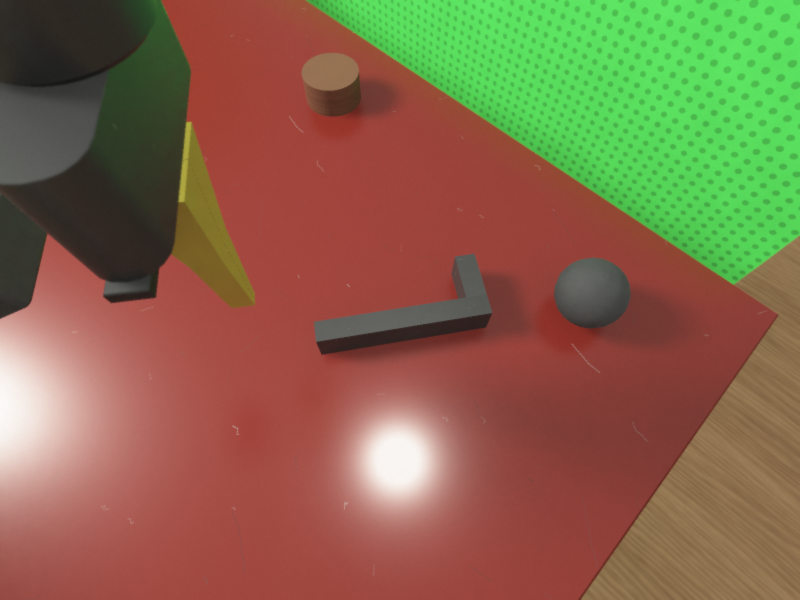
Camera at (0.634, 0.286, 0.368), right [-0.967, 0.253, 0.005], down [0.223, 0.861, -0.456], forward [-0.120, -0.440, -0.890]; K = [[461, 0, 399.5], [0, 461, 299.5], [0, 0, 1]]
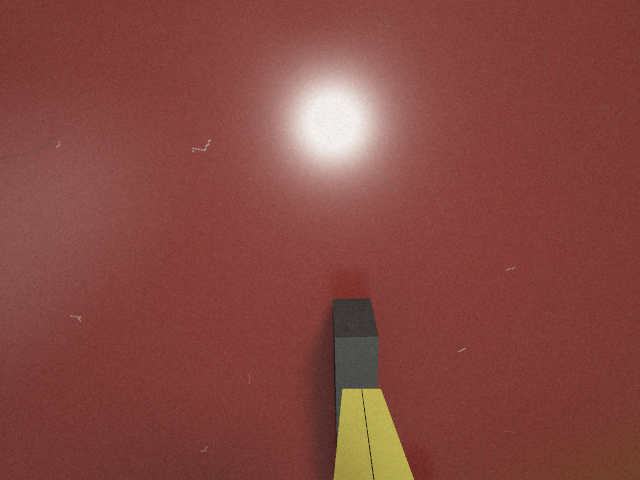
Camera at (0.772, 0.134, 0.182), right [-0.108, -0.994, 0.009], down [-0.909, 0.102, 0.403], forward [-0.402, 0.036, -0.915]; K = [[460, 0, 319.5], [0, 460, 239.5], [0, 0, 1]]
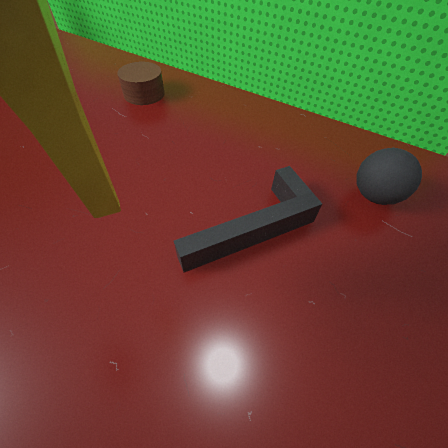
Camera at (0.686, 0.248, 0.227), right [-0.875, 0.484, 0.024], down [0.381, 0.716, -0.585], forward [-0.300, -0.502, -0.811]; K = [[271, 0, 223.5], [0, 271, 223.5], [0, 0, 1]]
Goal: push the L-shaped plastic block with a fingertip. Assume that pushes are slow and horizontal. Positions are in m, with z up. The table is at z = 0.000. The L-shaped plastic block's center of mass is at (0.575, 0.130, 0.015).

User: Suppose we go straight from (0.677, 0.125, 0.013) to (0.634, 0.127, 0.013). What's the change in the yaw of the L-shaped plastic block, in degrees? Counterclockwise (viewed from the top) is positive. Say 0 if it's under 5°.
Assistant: 0
